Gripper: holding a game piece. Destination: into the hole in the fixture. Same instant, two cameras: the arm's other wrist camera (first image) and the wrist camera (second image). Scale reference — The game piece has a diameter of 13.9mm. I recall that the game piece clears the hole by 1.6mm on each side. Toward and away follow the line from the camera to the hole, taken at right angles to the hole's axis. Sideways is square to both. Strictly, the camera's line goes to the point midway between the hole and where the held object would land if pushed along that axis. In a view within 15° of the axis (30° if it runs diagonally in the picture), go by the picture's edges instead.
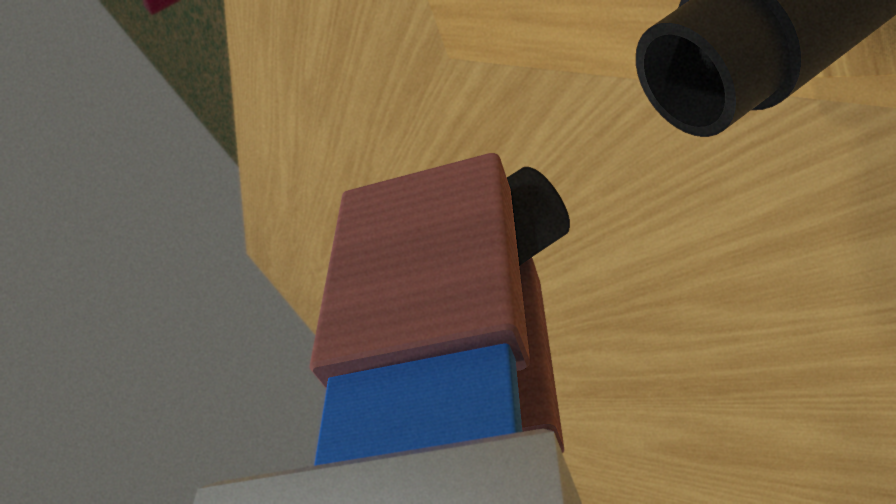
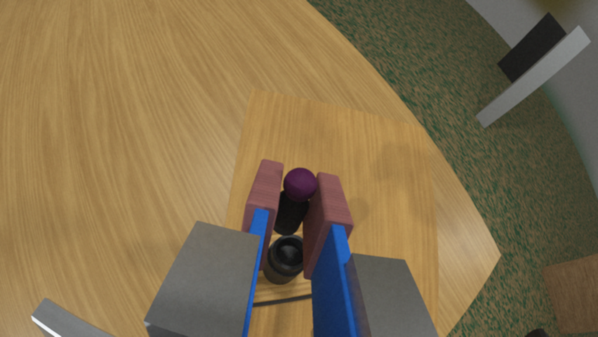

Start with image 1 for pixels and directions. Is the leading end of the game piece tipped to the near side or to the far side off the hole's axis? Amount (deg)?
near side, 2°
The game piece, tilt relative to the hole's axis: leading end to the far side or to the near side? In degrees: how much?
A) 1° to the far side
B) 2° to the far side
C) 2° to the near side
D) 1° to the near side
C
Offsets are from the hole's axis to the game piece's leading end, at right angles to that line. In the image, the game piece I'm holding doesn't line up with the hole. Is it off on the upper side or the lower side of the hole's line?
lower
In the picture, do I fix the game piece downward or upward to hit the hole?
Fix it upward in the picture.
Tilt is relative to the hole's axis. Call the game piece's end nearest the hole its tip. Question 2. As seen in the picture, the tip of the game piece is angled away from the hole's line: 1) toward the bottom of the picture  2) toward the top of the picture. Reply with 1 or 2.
1
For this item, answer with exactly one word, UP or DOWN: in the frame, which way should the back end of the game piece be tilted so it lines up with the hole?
DOWN
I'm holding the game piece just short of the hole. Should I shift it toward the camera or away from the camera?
I should shift it toward the camera.
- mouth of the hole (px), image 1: (682, 82)
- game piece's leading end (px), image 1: (546, 199)
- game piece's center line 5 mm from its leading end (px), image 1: (523, 214)
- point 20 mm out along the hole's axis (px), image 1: (593, 146)
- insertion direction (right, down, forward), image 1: [0.79, -0.57, 0.21]
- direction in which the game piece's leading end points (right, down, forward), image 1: [0.83, -0.54, 0.17]
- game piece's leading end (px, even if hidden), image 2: (284, 222)
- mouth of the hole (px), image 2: (291, 251)
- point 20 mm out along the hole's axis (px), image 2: (298, 241)
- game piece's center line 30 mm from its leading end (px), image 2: (298, 189)
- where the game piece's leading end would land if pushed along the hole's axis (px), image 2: (277, 240)
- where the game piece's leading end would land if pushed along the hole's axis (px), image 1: (662, 114)
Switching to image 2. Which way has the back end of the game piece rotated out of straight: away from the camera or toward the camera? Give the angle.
Away from the camera, 4°
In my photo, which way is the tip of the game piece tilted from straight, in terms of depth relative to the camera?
Toward the camera
